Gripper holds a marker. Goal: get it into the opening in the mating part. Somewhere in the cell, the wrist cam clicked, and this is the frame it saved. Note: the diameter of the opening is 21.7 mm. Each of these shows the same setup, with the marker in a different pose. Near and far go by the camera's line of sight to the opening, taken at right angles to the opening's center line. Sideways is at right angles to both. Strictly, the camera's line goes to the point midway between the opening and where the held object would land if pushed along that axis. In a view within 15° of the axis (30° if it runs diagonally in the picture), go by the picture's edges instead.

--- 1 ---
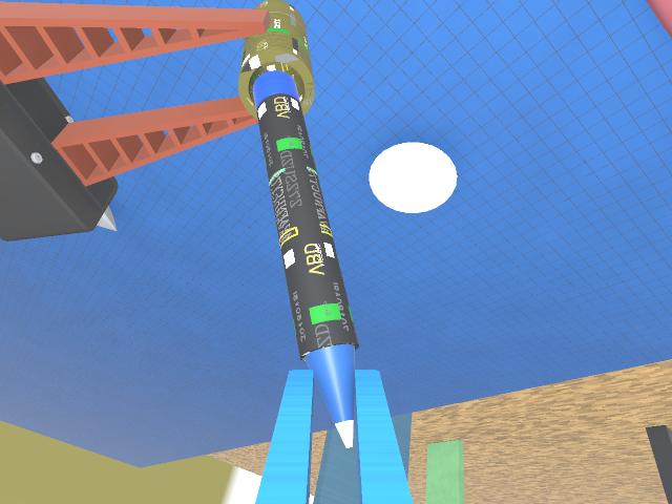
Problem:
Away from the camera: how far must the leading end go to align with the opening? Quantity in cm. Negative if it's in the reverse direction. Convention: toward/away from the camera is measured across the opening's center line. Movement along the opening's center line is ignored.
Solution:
0.23
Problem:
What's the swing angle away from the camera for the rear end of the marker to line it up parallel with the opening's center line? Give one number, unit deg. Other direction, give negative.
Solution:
-16
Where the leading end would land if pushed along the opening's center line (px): [274, 84]
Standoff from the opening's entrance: 0.24 cm

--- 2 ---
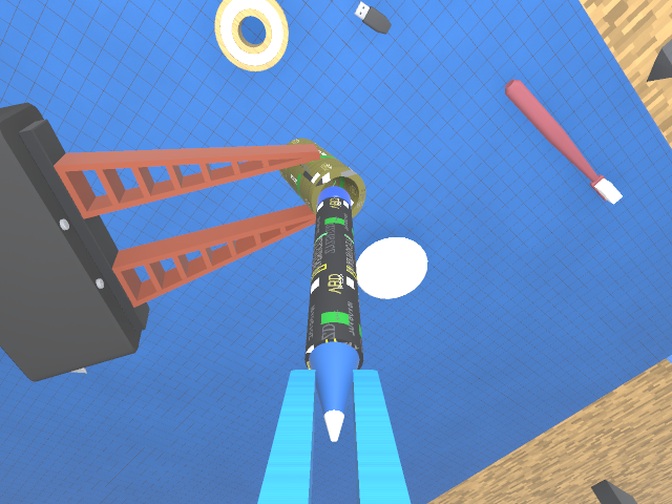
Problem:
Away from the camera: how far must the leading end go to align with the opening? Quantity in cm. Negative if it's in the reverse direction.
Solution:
0.25
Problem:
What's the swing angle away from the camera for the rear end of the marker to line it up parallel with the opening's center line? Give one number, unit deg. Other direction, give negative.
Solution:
13
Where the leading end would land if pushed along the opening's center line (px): [332, 199]
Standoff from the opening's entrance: 0.28 cm

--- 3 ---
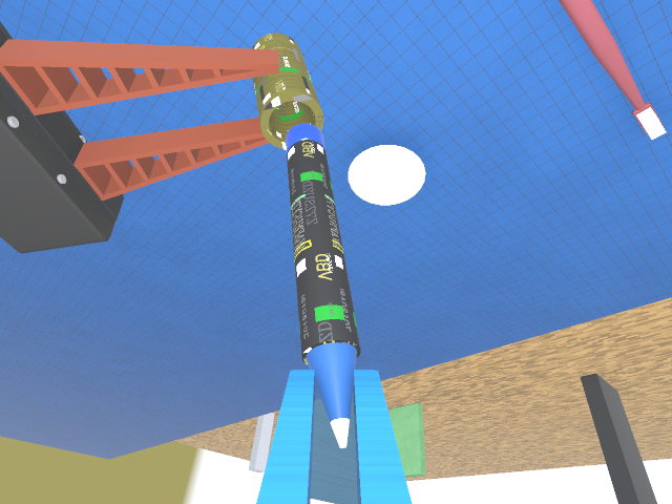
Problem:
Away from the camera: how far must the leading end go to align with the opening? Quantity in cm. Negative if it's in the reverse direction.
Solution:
0.10
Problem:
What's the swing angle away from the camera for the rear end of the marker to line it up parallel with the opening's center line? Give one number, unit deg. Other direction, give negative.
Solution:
1
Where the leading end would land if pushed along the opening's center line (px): [298, 119]
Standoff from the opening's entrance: 1.56 cm

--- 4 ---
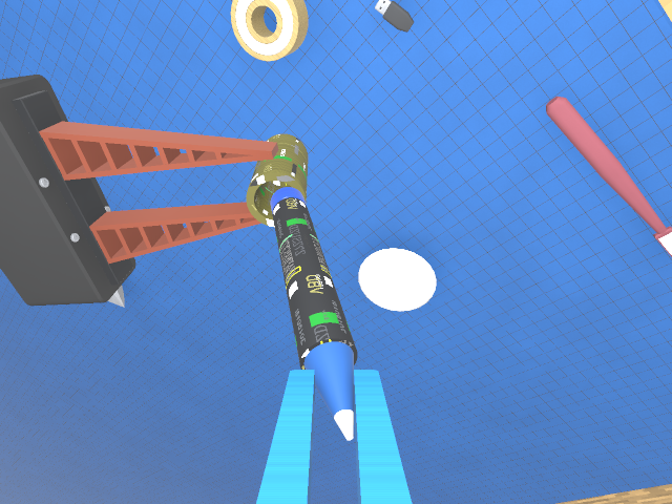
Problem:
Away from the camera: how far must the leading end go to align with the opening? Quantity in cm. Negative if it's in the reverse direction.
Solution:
0.23
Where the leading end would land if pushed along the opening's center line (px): [287, 199]
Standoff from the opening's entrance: 0.33 cm

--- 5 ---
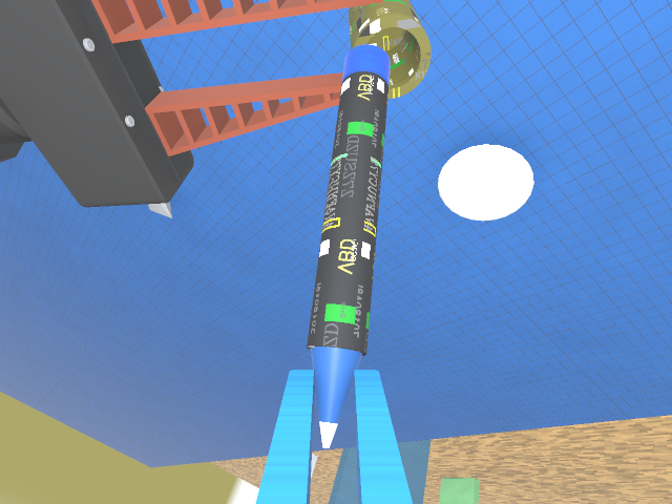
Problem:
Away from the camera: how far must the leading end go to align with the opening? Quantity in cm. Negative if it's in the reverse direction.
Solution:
0.40
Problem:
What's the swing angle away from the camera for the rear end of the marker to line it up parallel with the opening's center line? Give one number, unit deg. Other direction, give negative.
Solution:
-23
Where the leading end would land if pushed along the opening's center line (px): [366, 55]
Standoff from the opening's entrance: 0.66 cm

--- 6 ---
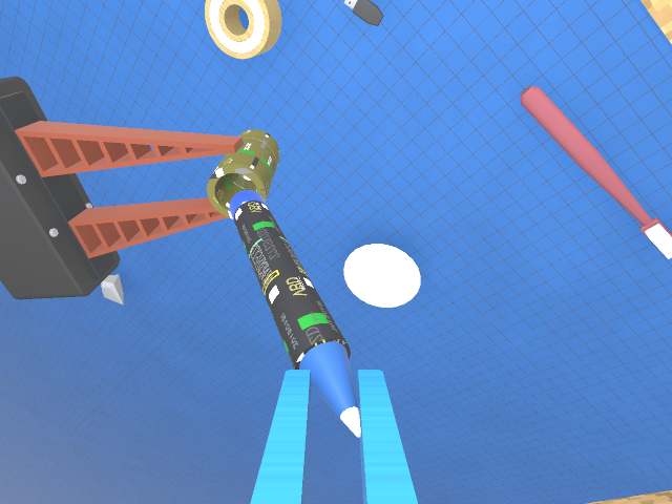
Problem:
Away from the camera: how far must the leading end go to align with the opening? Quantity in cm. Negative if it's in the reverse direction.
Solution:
0.36
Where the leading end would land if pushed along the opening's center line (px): [251, 193]
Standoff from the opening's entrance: 1.36 cm

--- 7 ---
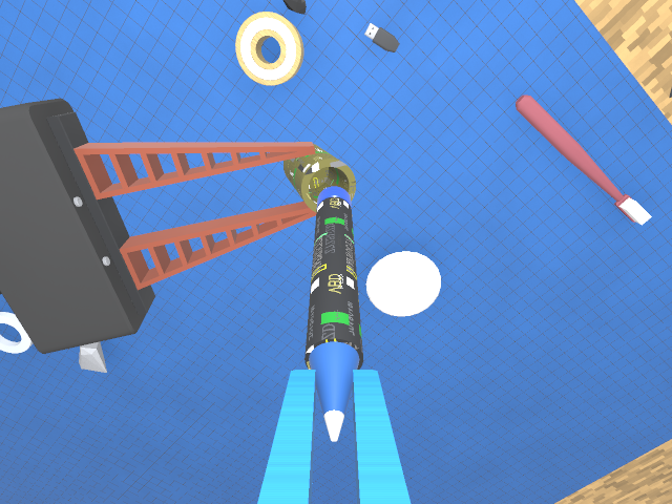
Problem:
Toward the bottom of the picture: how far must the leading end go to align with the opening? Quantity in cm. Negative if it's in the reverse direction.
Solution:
-0.31
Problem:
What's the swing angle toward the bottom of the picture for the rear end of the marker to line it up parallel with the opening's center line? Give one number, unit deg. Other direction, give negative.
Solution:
-10
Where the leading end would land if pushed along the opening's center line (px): [327, 193]
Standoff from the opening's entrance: 1.41 cm

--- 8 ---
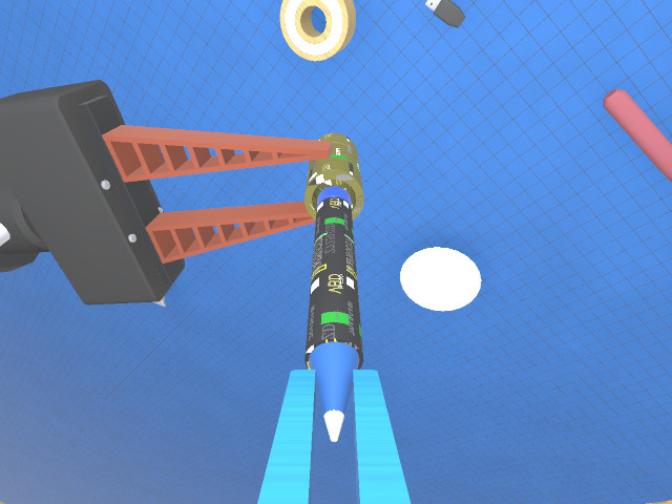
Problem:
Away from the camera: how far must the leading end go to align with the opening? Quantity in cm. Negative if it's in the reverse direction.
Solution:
0.00
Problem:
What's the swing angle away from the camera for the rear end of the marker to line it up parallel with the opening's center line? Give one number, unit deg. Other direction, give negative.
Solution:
0
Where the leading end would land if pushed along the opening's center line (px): [334, 200]
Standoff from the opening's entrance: 0.09 cm
